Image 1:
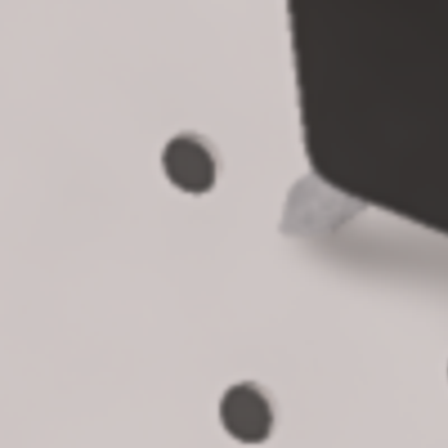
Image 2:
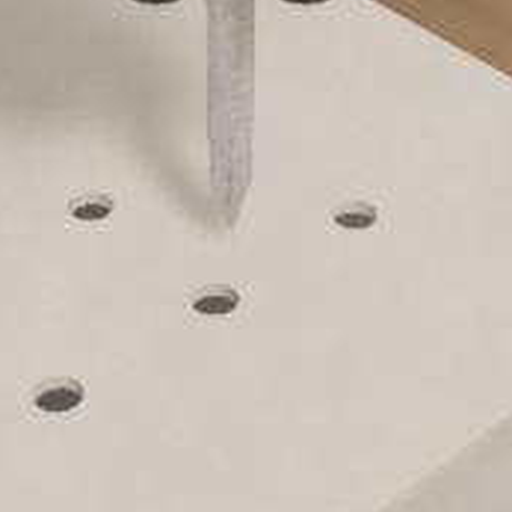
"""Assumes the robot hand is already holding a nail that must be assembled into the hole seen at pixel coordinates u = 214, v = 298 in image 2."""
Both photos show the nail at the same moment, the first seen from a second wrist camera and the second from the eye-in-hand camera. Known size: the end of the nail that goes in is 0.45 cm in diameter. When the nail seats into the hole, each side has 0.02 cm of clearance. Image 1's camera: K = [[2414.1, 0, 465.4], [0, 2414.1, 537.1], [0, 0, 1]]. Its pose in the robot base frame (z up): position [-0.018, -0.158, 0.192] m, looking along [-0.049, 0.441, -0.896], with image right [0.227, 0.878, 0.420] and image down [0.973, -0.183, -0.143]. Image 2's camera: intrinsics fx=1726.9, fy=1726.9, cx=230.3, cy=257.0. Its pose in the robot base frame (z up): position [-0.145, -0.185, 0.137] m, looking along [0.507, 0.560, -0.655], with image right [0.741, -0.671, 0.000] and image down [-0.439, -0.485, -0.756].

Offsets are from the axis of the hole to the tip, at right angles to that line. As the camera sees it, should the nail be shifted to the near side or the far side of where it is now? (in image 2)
the near side
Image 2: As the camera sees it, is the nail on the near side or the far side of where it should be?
the far side
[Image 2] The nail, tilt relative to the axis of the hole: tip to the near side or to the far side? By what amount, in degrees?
0°
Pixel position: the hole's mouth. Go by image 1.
(192, 162)
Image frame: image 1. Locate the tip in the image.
(282, 229)
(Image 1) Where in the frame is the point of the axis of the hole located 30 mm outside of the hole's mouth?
(337, 34)
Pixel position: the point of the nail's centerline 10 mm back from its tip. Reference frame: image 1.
(330, 194)
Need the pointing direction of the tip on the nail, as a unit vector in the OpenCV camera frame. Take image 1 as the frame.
[-0.42, 0.14, 0.90]
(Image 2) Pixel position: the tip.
(230, 227)
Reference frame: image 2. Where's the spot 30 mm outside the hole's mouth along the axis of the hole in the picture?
(212, 49)
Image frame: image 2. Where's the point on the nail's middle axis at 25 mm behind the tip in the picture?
(230, 21)
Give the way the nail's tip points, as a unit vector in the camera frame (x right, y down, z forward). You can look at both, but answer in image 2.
[0.00, 0.76, 0.65]
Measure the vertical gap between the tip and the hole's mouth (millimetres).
2.5 mm
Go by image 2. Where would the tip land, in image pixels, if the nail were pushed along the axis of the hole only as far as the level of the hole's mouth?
(230, 246)
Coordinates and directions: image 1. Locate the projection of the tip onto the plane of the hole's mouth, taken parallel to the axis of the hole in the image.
(271, 238)
